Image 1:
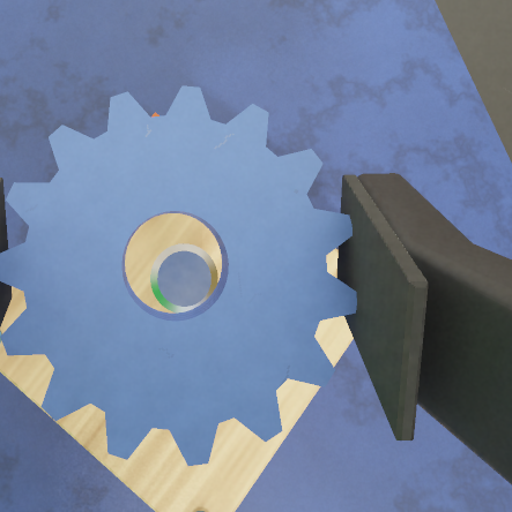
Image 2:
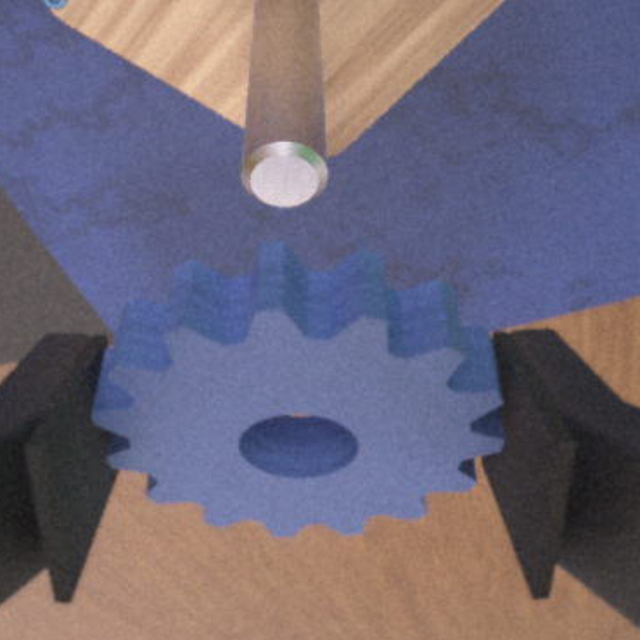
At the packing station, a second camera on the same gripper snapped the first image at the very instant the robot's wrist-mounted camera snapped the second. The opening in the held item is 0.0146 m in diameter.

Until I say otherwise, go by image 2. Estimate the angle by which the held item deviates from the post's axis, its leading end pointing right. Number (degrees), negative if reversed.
1

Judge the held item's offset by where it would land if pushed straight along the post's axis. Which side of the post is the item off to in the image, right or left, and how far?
Right, 2.2 mm

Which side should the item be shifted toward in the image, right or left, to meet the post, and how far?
Left, 2.2 mm

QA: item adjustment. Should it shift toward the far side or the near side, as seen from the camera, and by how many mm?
Near side, 2.9 mm

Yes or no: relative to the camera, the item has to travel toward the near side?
Yes

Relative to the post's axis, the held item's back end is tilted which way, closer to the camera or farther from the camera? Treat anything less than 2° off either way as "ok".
closer

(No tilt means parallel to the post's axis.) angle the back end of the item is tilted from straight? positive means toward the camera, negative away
+2°
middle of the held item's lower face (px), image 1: (173, 262)
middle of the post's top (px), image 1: (184, 278)
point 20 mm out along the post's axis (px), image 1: (186, 280)
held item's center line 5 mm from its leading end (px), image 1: (174, 263)
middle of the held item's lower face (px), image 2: (300, 384)
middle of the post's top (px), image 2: (284, 181)
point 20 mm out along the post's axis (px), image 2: (283, 277)
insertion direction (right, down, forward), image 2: [0.00, -0.70, 0.71]
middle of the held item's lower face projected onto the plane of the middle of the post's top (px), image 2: (298, 195)
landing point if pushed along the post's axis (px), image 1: (173, 263)

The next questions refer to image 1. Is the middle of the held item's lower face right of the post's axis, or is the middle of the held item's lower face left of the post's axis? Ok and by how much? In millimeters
left, 2.2 mm
